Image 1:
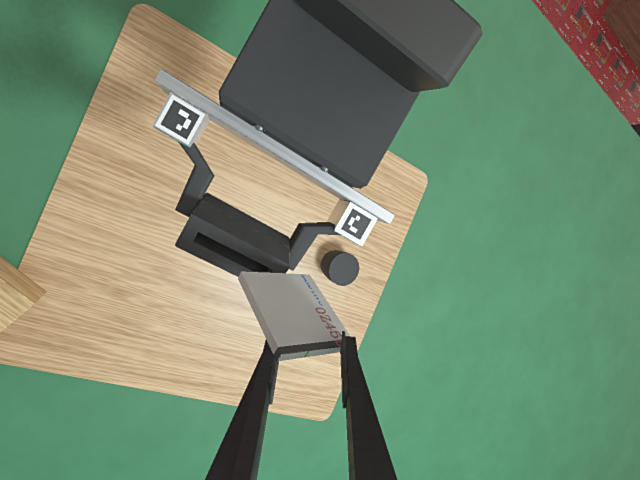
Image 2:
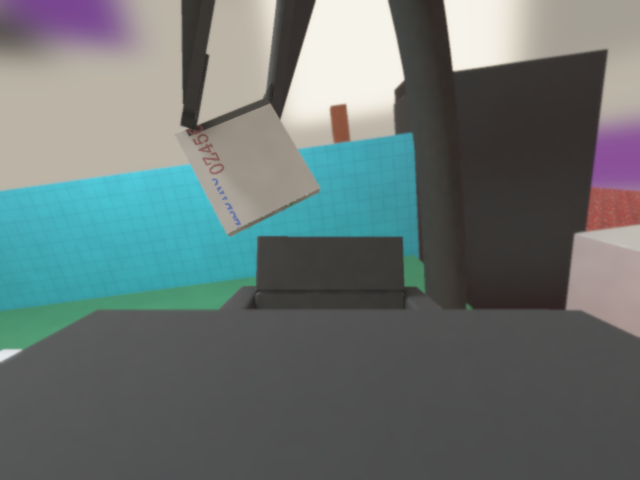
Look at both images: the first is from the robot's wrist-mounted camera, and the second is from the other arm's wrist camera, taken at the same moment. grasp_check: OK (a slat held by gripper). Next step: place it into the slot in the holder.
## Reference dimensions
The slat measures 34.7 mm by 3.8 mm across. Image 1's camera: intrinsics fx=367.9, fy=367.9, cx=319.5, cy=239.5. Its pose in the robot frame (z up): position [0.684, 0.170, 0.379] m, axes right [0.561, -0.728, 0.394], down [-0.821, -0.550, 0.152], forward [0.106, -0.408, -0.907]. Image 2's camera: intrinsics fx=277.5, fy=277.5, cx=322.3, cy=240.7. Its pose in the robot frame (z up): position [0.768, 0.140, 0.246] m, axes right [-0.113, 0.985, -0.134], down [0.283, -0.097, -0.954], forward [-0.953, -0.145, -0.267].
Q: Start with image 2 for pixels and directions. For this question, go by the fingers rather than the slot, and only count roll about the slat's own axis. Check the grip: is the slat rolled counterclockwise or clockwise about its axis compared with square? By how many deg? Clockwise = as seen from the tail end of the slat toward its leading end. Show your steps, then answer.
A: Across its leading end, its midline runs from (228, 235) to (319, 190)
Square in the fingers, that would run from (228, 226) to (313, 201)
So it's rolled about 28° clockwise
Answer: 28° clockwise

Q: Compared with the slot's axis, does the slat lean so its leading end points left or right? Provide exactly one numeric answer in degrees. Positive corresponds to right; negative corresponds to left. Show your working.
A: Leading end at (275, 212)
30 mm back along its center line: (236, 140)
If it were straight, that would be at (277, 128)
The difference has a component of 42.2 px left
At about 2.87 px/mm, that's 42.2 / 2.87 = 14.7 mm
Its tail end leans asin(14.7 / 30) = 29° that way, so its leading end points right
Answer: 29

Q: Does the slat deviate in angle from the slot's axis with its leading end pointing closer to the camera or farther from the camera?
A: Closer

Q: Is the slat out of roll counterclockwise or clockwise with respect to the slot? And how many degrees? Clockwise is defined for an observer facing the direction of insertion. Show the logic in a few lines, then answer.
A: Across its leading end, its midline runs from (228, 235) to (319, 190)
Matched to the slot, that would run from (230, 237) to (320, 188)
So it's rolled about 7° counterclockwise
Answer: 7° counterclockwise

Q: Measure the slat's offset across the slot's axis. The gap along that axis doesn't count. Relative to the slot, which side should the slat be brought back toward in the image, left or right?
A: Right

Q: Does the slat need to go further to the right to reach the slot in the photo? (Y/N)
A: Y

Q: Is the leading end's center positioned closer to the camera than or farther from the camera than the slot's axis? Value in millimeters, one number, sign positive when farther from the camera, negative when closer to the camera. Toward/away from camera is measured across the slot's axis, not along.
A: -3.6

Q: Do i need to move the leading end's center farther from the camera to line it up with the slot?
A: Yes

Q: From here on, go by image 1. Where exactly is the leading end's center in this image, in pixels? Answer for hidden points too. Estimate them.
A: (275, 276)

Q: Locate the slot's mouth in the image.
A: (234, 256)

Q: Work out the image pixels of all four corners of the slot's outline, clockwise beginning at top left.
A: (198, 231), (273, 269), (267, 278), (192, 241)

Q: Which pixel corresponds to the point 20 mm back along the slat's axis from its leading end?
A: (295, 310)

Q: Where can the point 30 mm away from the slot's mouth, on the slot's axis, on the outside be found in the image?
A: (223, 293)

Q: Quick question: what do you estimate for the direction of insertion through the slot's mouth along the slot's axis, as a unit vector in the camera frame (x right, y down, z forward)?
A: [-0.09, -0.41, 0.91]

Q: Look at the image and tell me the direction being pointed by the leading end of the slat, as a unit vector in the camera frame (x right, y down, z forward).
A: [-0.46, -0.62, 0.63]

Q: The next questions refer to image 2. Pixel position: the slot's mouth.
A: (329, 239)

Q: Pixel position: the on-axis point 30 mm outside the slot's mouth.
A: (329, 158)

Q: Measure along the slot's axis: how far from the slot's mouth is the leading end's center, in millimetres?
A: 8.7 mm

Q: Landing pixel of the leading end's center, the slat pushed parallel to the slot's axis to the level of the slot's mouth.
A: (275, 237)

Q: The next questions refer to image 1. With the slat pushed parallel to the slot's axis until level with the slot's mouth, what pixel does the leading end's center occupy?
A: (276, 266)
